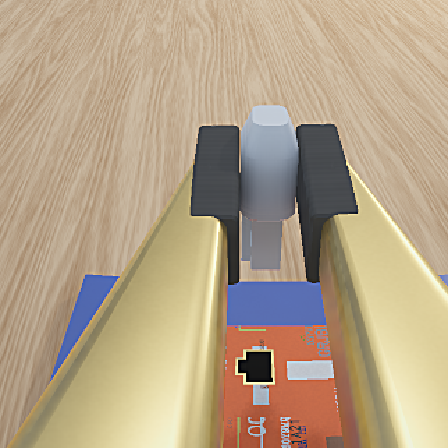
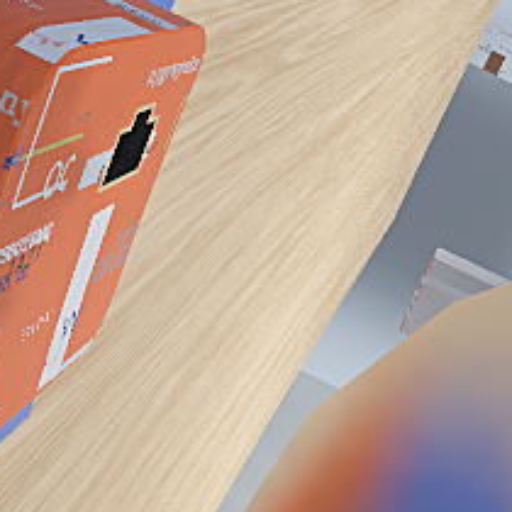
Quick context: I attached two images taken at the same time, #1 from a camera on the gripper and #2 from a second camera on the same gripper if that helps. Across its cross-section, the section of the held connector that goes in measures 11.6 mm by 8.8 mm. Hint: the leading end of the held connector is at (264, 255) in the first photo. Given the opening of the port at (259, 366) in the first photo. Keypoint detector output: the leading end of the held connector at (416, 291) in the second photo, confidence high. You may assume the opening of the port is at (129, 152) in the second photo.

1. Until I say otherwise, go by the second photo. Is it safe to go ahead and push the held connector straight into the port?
Yes. It's lined up and straight, so push it straight in.
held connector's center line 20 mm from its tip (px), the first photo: (267, 182)
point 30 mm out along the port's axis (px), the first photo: (263, 284)
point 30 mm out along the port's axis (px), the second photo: (346, 257)
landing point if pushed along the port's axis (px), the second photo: (128, 152)
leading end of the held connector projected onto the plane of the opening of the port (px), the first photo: (259, 366)
